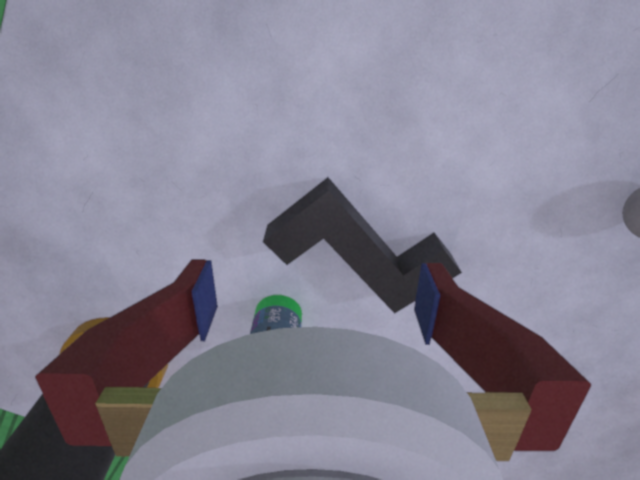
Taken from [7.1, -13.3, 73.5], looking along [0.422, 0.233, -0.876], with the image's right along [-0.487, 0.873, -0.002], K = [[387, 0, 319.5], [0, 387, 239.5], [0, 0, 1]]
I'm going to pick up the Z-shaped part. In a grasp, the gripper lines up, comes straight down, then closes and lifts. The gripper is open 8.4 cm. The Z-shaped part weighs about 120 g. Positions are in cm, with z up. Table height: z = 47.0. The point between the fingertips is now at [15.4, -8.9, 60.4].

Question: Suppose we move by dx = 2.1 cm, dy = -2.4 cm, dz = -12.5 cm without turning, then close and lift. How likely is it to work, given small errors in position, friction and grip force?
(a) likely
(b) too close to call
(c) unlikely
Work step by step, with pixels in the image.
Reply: Open fingertips: [215, 188] and [334, 191]
Their height above the table: 0.9 cm
Way in: a finger hits the Z-shaped part at [335, 197].
Answer: c
